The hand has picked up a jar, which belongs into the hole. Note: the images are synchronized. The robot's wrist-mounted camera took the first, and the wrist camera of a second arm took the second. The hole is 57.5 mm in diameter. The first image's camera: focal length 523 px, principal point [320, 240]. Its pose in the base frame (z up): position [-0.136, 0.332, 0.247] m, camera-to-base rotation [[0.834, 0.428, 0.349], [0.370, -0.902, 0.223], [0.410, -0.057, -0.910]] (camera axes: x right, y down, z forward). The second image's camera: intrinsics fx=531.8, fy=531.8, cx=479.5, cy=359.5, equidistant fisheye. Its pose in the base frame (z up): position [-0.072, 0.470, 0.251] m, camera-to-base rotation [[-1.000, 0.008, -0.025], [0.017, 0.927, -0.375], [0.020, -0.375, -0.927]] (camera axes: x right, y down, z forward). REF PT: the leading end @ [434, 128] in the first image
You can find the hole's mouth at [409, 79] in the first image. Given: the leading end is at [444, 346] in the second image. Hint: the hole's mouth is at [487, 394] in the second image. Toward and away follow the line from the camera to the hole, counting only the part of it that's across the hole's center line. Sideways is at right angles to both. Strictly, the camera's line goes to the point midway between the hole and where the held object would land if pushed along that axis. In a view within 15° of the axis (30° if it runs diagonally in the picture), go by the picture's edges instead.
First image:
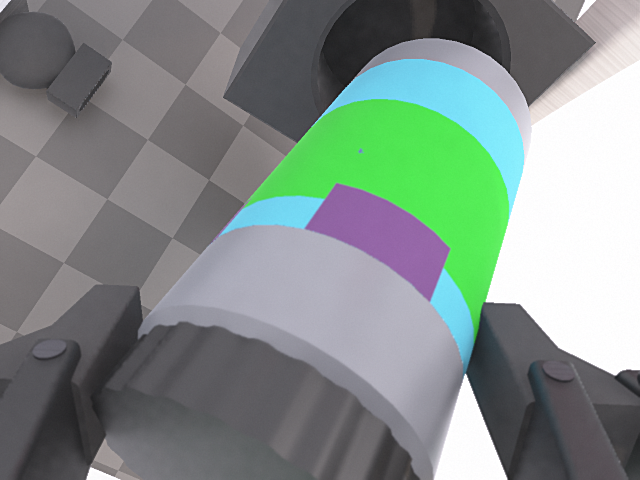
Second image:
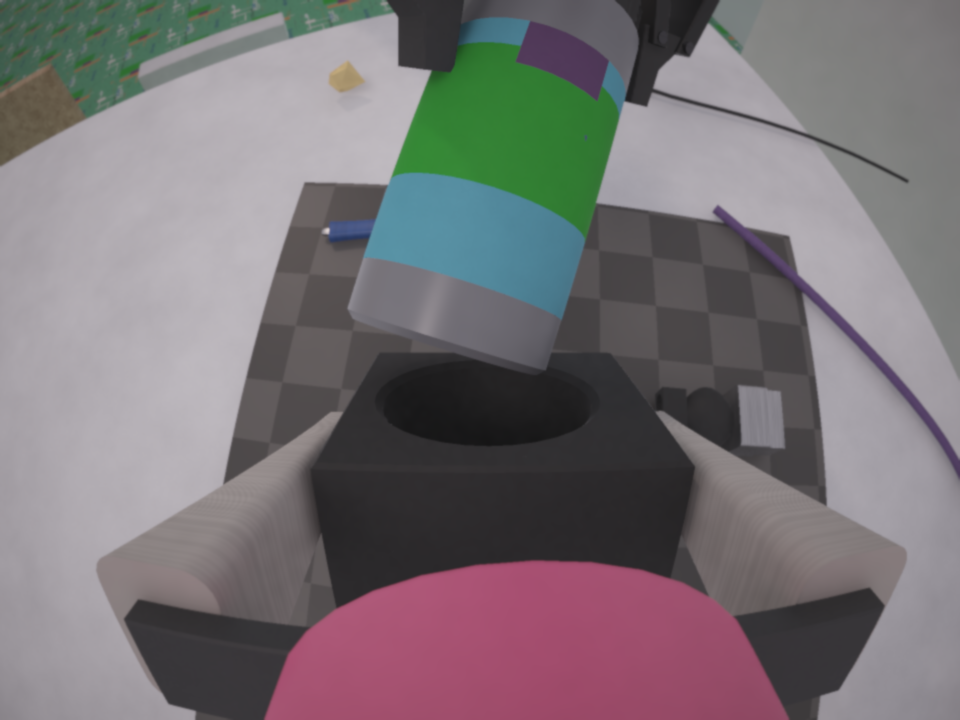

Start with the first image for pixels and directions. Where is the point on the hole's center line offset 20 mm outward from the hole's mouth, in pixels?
[417, 109]
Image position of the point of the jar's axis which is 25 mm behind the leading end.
[409, 173]
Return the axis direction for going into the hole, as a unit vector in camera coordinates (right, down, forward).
[0.02, -0.65, 0.76]
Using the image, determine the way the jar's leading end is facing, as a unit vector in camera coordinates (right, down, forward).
[0.41, -0.63, 0.66]
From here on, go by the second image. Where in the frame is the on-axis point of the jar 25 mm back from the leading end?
[471, 259]
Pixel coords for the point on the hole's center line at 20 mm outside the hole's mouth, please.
[487, 323]
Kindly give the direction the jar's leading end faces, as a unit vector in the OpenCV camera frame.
[-0.30, 0.95, 0.04]
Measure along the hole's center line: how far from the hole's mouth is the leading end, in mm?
12.7 mm
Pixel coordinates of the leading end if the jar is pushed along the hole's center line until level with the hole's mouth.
[445, 389]
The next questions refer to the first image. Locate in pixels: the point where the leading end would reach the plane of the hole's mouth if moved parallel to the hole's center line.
[428, 109]
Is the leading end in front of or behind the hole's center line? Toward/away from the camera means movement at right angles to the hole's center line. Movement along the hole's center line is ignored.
Behind
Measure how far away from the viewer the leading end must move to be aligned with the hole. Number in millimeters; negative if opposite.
-12.0
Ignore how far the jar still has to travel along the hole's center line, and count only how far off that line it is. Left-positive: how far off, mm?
-3.2 mm
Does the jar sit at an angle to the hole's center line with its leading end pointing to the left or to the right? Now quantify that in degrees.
23 degrees right
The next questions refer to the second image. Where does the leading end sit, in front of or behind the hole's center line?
Behind
